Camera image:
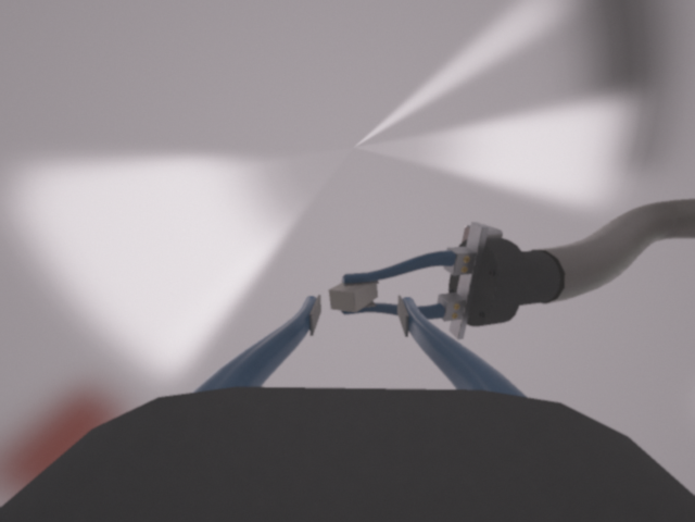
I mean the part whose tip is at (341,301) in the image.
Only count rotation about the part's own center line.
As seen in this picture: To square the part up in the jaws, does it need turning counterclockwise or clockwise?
clockwise

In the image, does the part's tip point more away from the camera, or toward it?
toward
